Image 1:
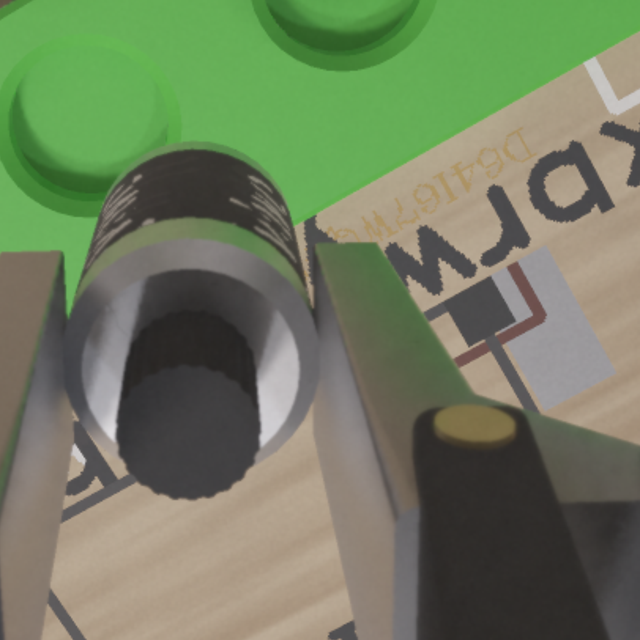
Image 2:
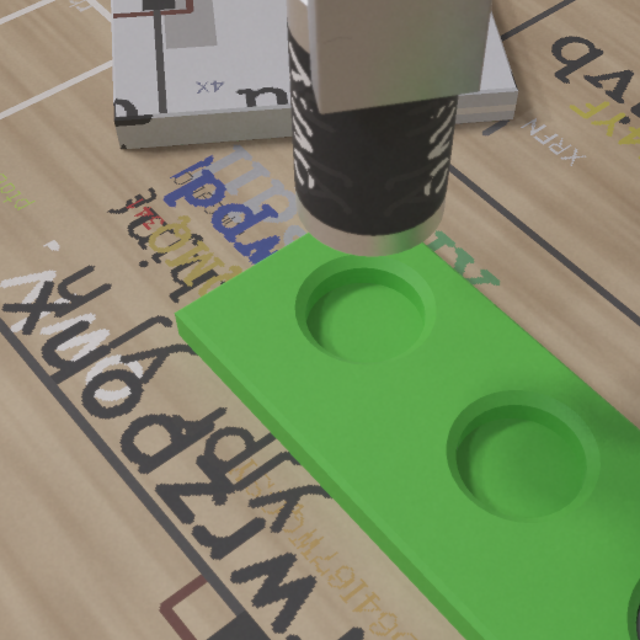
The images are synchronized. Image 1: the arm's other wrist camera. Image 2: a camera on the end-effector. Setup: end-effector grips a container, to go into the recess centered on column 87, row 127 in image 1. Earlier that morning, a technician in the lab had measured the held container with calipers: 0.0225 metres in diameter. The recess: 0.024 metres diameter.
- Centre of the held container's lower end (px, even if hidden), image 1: (195, 230)
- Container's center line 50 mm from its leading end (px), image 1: (188, 413)
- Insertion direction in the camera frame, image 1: [-0.01, -0.23, 0.97]
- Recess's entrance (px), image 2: (365, 307)
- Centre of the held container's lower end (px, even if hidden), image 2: (369, 211)
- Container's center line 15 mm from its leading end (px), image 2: (372, 132)
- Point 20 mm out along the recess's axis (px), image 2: (369, 237)
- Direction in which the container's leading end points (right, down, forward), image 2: [-0.03, 0.55, 0.84]
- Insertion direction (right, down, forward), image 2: [-0.03, 0.53, 0.85]
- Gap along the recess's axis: 42.6 mm
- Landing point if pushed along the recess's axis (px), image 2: (362, 372)
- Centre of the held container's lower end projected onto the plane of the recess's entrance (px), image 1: (191, 149)
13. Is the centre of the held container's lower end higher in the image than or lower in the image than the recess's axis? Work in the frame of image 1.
Lower
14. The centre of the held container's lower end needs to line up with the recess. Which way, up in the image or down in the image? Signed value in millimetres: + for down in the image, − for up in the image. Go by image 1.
-3.4
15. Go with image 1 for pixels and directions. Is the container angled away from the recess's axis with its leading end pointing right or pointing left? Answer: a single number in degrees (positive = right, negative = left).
1.4
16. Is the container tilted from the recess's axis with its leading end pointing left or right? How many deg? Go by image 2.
Right, 0.4°
